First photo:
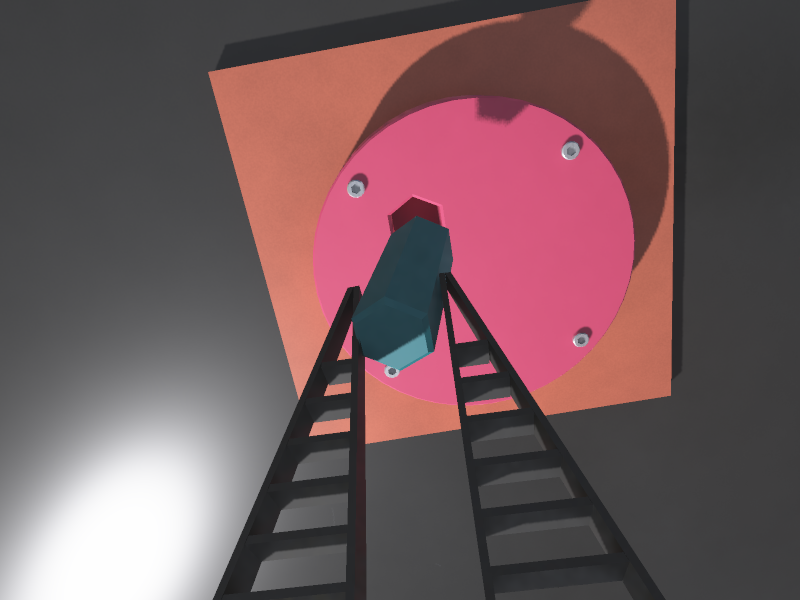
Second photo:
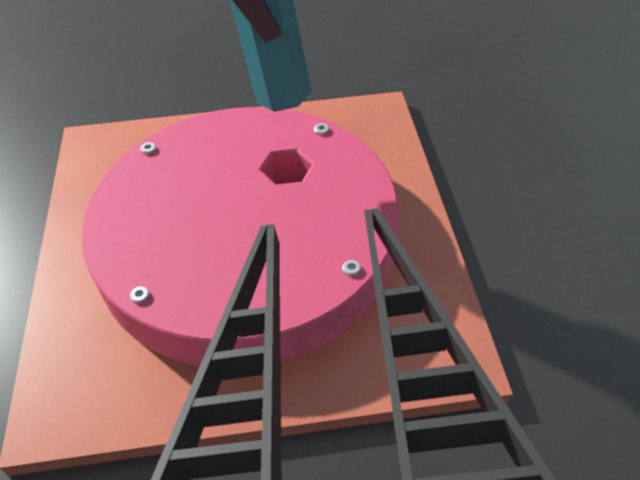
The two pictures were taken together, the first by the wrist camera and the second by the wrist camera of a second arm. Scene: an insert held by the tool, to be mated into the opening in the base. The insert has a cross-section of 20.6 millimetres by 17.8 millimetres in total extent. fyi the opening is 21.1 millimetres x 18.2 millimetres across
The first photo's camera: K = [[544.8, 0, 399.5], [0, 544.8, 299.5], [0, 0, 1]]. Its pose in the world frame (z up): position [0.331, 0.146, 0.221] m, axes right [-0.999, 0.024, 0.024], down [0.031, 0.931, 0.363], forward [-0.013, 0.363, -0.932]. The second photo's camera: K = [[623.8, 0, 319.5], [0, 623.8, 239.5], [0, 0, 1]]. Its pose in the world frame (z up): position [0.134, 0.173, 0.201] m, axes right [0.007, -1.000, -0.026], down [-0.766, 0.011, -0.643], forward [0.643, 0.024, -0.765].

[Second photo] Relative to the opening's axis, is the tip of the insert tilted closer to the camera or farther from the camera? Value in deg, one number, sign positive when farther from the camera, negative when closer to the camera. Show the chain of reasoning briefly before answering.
If it were straight, the insert would be seen about 53° from end-on
It's seen about 66° from end-on
Its tail end leans 66 - 53 = 13° farther from the camera, so its tip points closer to the camera
Answer: -13
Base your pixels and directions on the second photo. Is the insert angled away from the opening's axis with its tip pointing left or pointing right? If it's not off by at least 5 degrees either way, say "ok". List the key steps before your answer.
Tip at (284, 100)
20 mm back along its center line: (272, 48)
If it were straight, that would be at (280, 53)
The difference has a component of 7.7 px left
At about 2.89 px/mm, that's 7.7 / 2.89 = 2.7 mm
Its tail end leans asin(2.7 / 20) = 8° that way, so its tip points right
Answer: Right
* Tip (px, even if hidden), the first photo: (422, 245)
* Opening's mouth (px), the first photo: (417, 225)
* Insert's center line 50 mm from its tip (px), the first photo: (392, 335)
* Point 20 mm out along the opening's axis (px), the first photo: (420, 239)
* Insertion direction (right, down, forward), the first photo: [-0.02, -0.36, 0.93]
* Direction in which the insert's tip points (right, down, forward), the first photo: [0.17, -0.50, 0.85]
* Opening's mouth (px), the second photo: (286, 166)
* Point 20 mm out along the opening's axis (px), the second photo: (283, 127)
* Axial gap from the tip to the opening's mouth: 32.8 mm
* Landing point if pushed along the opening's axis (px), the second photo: (290, 165)
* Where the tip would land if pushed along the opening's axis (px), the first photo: (417, 221)
